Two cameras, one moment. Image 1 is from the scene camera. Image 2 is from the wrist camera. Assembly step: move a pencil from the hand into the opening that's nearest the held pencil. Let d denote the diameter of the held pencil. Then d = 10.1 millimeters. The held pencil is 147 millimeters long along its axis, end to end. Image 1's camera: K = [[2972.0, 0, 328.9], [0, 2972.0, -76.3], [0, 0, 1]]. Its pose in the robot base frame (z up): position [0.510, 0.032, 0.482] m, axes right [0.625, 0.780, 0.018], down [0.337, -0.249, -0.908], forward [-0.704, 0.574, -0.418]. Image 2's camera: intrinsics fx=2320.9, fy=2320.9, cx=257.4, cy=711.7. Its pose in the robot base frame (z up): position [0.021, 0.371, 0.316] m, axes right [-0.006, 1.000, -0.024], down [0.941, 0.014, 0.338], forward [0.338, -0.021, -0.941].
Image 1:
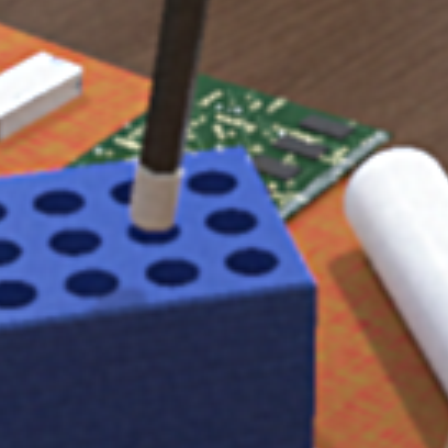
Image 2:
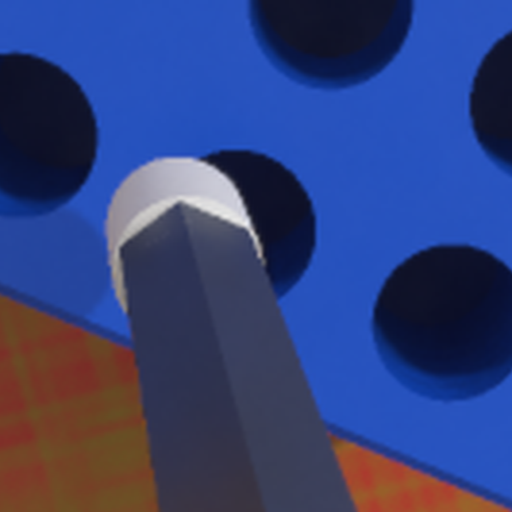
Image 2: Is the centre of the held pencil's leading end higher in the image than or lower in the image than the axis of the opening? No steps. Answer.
higher
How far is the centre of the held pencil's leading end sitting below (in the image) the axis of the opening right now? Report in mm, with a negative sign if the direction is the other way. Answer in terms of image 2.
-2.3
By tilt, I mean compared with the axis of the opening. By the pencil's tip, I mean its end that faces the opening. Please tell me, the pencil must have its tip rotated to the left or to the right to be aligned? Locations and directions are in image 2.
To the right.
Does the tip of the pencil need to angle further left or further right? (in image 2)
Further right
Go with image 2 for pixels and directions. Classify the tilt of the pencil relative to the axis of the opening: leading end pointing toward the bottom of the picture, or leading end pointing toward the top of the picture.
up
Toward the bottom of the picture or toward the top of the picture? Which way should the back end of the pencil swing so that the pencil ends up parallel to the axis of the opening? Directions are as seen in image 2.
up
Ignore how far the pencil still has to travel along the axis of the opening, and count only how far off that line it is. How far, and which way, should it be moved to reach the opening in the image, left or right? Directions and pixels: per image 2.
3.9 mm right
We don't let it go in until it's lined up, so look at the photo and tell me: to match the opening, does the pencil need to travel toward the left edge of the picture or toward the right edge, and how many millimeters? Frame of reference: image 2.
Toward the right edge, 3.9 mm
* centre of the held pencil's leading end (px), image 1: (151, 221)
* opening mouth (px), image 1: (172, 272)
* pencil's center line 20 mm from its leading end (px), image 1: (164, 143)
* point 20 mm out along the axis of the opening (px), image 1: (171, 194)
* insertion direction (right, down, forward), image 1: [-0.02, 0.91, 0.42]
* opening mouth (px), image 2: (236, 231)
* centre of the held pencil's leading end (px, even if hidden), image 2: (175, 224)
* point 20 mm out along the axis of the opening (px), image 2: (227, 272)
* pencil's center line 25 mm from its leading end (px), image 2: (199, 316)
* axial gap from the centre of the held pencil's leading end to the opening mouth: 13.5 mm
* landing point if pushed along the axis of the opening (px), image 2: (185, 200)
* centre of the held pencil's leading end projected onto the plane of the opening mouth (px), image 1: (151, 273)
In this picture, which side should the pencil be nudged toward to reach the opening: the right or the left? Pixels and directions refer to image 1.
It should be nudged toward the right.
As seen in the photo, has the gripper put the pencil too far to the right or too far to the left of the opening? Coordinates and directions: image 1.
It has put it too far to the left.
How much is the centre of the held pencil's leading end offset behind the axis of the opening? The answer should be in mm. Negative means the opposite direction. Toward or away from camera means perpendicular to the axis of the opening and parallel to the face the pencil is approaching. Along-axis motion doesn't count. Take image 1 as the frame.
-0.4
